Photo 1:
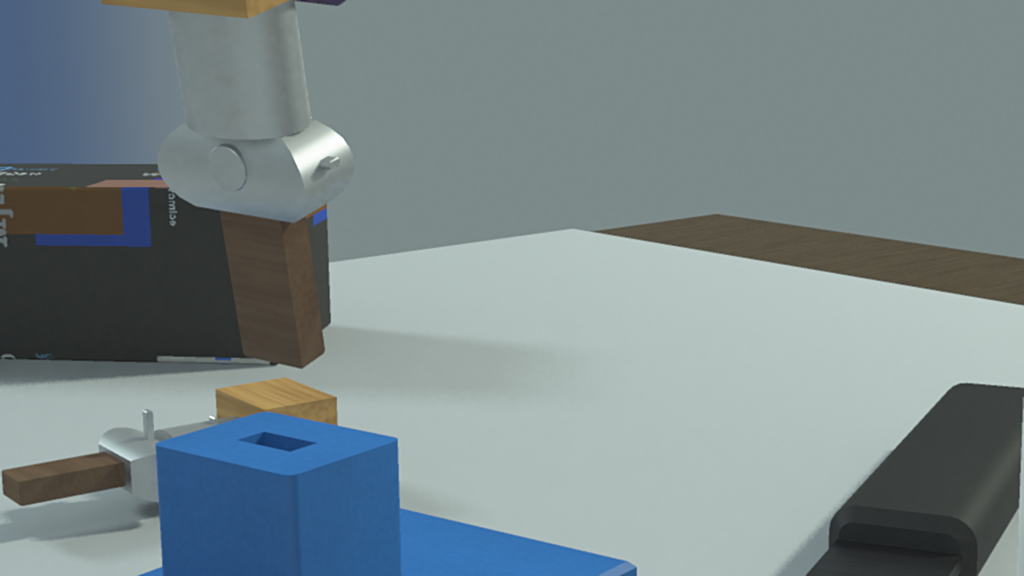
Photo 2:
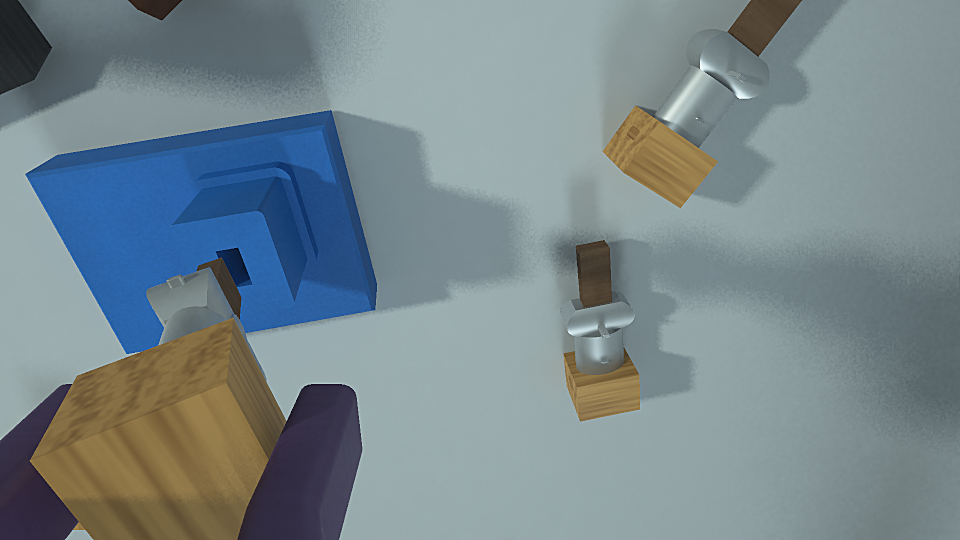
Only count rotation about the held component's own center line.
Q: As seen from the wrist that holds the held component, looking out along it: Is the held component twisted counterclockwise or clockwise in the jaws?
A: Counterclockwise
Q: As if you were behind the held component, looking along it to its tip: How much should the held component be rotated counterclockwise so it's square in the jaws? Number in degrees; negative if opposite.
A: -15
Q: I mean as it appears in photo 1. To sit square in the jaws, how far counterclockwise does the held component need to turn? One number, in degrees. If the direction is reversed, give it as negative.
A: -15
